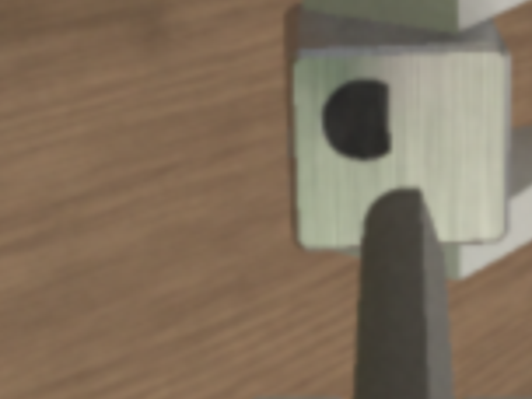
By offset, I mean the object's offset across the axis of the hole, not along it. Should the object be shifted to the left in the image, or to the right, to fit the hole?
It should be shifted to the left.
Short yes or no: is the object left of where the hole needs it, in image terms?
No
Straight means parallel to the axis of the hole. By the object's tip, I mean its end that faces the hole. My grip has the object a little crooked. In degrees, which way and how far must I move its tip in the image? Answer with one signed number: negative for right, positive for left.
4°
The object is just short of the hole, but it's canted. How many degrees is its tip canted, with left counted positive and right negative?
-4°
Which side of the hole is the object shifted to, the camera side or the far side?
The far side, 5.0 mm.
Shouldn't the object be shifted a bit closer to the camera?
Yes
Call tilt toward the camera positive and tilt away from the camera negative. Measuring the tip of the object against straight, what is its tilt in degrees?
-2°
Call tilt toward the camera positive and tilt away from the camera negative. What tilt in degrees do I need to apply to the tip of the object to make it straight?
+2°
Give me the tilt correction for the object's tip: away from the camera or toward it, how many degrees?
Toward the camera, 2°
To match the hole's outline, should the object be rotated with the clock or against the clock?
with
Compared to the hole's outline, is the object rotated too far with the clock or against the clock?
against
